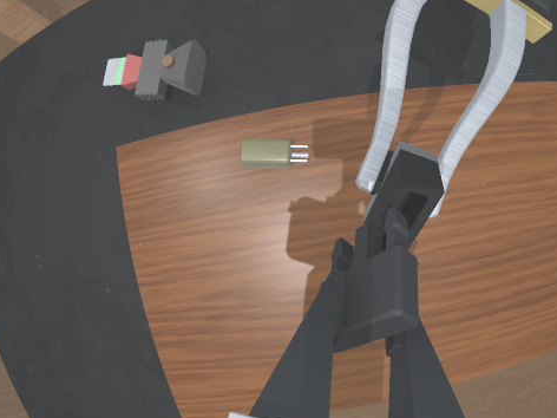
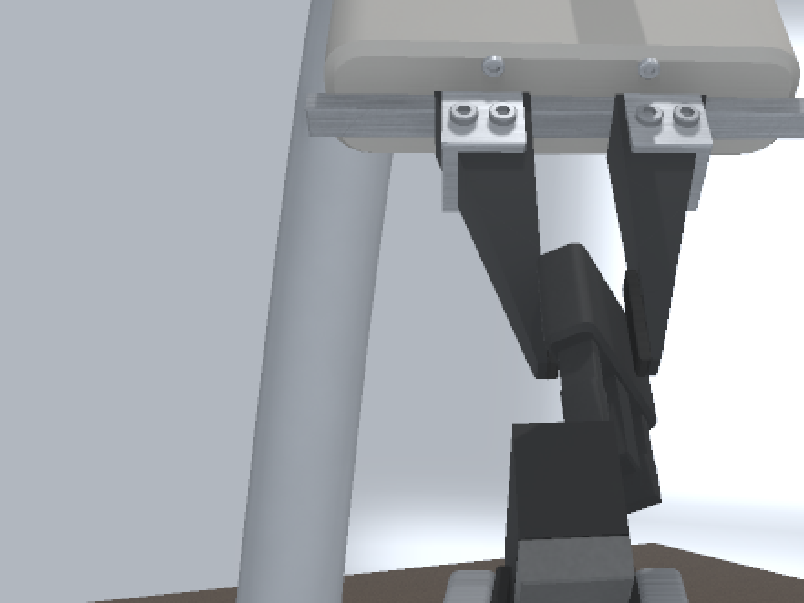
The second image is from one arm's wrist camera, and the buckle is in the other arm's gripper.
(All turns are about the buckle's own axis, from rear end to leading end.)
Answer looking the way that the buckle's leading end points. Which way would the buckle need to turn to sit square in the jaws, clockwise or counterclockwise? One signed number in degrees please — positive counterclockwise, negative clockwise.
28.2

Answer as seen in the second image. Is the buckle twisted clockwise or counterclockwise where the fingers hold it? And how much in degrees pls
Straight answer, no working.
Counterclockwise, 28.2 deg

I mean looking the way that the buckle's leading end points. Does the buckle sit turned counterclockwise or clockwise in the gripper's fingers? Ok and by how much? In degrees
Clockwise, 28.2 deg

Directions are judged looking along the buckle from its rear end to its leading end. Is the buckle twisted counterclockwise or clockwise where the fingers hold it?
Clockwise

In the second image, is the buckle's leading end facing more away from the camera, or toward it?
Toward
